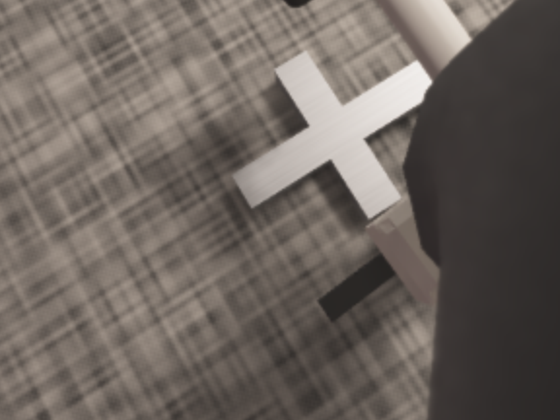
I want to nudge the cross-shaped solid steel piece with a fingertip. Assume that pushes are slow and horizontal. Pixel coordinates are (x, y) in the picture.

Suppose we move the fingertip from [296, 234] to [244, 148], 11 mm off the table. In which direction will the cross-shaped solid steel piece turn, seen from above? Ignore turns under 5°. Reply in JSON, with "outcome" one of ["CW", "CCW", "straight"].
{"outcome": "CW"}
